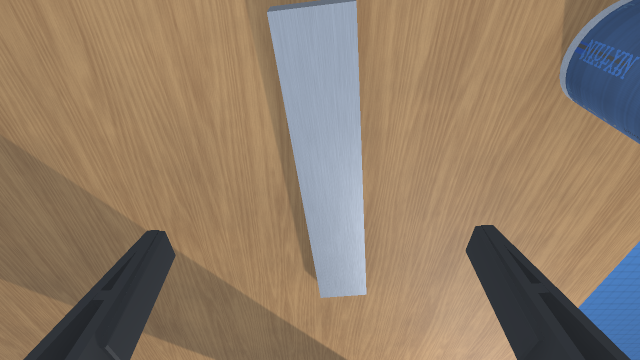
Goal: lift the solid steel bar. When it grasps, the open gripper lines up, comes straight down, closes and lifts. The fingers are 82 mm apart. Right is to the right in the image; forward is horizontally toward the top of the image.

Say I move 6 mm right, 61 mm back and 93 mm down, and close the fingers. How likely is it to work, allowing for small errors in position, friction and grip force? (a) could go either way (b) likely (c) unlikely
b

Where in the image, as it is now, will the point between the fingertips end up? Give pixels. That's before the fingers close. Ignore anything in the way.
(327, 193)

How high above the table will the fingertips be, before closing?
7 mm
